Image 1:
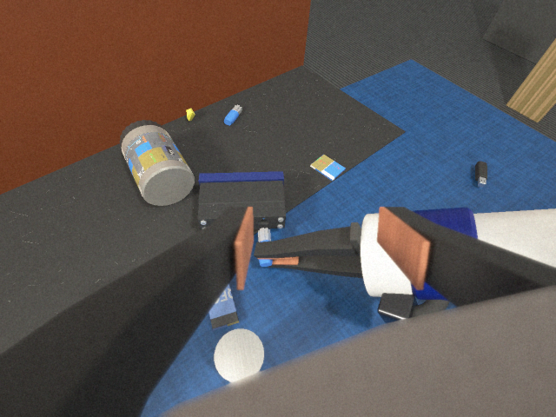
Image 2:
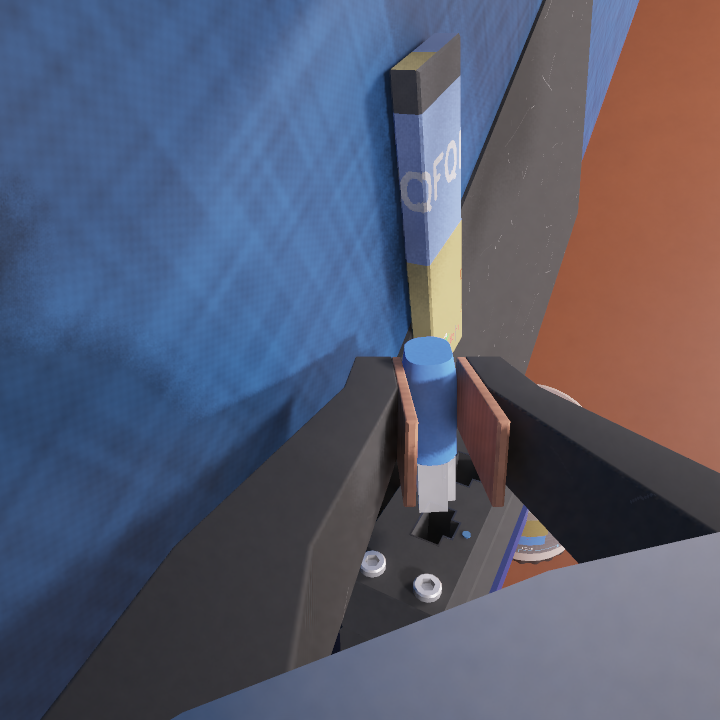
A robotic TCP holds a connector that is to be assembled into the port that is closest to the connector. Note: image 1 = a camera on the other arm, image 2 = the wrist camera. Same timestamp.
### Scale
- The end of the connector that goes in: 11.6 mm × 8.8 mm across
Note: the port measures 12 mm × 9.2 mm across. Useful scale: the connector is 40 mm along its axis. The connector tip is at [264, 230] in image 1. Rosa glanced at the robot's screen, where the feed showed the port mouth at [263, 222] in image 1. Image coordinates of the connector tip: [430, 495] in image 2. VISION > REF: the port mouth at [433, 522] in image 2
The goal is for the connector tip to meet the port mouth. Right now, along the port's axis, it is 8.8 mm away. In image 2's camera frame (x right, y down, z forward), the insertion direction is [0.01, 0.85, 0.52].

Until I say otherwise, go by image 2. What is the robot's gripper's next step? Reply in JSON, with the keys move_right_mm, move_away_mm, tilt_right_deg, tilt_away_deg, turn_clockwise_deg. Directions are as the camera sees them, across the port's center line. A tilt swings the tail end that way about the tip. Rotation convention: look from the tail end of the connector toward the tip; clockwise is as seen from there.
{"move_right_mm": 1.2, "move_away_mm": -0.4, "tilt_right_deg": 4, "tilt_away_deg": -1, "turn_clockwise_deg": 28}
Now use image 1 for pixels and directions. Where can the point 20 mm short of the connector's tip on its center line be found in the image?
[265, 246]
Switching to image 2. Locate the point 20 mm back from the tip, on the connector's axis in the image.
[429, 428]
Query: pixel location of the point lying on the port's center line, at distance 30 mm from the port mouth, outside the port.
[441, 427]
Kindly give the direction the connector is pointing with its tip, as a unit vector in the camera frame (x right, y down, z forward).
[0.08, 0.87, 0.49]
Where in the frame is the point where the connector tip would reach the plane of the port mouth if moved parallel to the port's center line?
[429, 520]
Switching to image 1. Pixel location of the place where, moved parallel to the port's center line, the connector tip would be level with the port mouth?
[263, 223]
